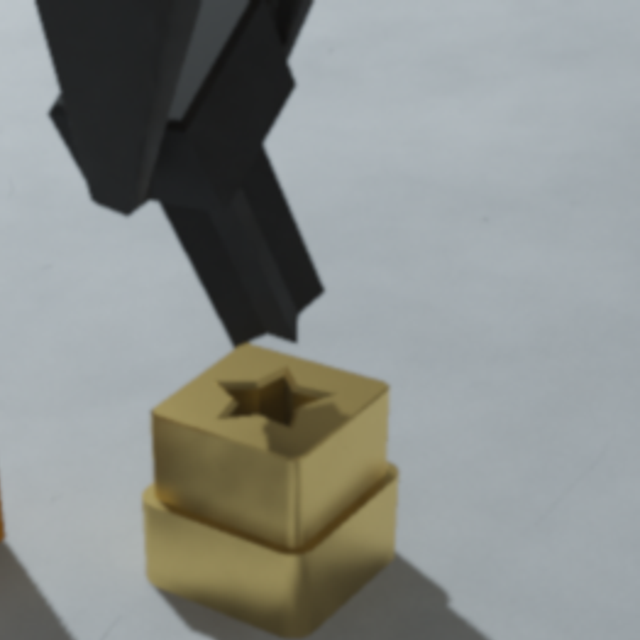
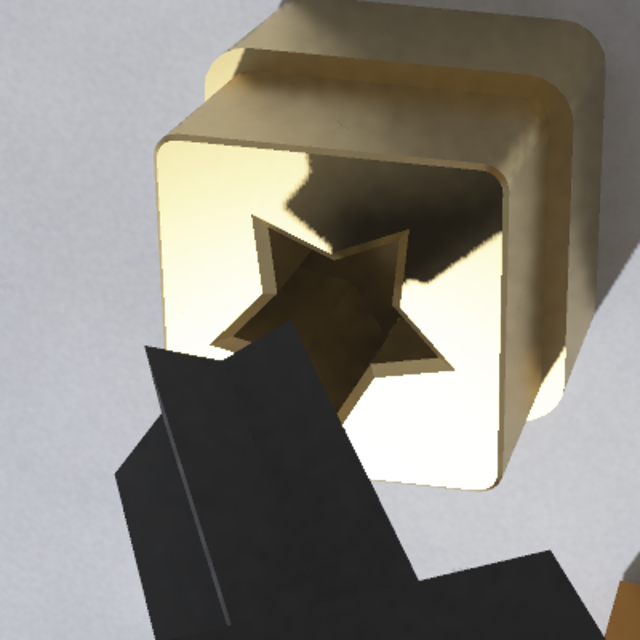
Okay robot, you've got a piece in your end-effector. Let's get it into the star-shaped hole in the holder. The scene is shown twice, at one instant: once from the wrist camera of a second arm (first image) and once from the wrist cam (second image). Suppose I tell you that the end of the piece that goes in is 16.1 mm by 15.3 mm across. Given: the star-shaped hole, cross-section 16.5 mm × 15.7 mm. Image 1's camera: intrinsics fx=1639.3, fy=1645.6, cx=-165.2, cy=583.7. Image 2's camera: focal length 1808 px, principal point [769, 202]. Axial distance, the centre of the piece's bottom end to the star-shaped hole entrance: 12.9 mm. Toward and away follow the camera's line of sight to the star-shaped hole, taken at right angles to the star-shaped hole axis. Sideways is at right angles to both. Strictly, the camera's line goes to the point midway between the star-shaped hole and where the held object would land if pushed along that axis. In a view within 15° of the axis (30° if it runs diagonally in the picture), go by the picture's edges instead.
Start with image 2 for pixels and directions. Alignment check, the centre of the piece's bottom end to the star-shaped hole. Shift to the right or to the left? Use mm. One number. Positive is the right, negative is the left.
2.2
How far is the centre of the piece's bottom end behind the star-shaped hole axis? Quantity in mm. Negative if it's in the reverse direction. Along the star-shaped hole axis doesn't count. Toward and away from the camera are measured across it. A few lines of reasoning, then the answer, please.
Image 2: tip at [226, 413], star-shaped hole at [331, 320]
Image 1: tip at [273, 312], star-shaped hole at [268, 397]
Let g be the gap along the axis, d the offset away from image 2's camera, and s the offset to the right in image 2
s ≈ -2.2 mm
In image 2 it looks 9.5 mm out along the axis: 0.51 g + 0.86 d + 0.01 s = 9.5
In image 1 it looks 13.1 mm out along the axis: 0.86 g + 0.46 d - 0.2 s = 13.1
Solving: g = 12.9 mm, d = 3.4 mm
Answer: 3.4
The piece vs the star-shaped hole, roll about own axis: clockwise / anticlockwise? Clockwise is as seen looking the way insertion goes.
anticlockwise
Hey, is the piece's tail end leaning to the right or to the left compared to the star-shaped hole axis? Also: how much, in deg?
right, 24°
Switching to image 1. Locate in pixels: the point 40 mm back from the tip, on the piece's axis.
[194, 144]
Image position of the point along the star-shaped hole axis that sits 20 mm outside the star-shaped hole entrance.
[268, 282]
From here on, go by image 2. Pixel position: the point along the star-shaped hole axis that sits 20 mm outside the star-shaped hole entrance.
[241, 447]
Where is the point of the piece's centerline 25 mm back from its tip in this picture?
[298, 603]
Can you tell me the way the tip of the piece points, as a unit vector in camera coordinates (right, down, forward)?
[-0.42, -0.36, 0.83]
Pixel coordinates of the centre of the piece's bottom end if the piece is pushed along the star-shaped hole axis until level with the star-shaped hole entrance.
[285, 335]
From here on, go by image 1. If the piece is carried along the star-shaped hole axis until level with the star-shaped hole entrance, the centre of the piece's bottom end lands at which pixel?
[273, 384]
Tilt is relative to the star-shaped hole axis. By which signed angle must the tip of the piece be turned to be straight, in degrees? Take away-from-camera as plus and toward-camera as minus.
-25°
